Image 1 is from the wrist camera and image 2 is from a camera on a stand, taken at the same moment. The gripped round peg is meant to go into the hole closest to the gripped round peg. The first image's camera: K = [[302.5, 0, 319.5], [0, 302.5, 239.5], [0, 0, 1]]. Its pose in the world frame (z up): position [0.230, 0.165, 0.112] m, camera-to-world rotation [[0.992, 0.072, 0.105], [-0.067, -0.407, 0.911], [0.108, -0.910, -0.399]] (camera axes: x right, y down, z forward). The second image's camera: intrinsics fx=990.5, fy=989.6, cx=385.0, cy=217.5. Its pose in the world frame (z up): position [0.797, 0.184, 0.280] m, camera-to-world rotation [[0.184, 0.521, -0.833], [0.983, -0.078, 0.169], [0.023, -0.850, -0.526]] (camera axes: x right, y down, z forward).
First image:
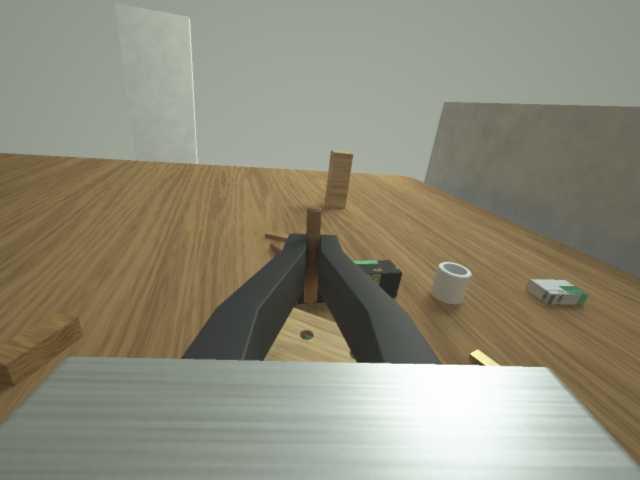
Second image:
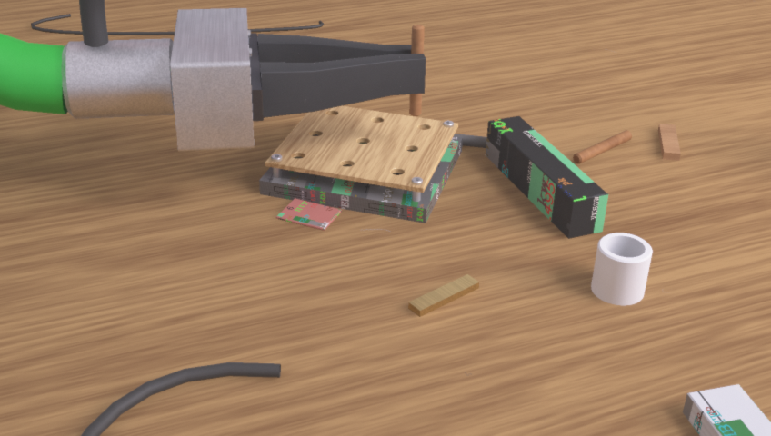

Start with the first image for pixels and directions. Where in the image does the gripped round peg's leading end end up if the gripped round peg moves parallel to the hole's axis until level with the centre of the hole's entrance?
(306,332)

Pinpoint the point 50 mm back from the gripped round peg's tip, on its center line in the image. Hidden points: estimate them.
(313,222)

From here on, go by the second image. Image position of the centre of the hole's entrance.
(411,148)

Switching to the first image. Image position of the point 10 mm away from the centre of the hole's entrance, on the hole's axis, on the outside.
(308,321)

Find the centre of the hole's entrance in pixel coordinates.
(306,334)

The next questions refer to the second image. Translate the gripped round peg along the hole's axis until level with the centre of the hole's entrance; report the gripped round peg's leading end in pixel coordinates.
(413,148)

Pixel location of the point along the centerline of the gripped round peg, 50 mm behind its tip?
(417,38)

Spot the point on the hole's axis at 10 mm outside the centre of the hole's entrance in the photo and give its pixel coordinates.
(411,134)

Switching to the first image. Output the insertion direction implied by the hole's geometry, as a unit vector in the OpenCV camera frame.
[-0.11, 0.91, 0.40]

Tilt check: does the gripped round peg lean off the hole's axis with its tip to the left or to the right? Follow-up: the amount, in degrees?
right, 3.3°

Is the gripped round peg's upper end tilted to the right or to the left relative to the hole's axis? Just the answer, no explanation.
left

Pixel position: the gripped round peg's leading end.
(310,301)

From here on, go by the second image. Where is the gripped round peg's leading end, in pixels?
(415,114)

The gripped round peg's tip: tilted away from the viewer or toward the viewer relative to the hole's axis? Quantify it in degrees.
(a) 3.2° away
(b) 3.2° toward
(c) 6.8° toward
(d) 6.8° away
b
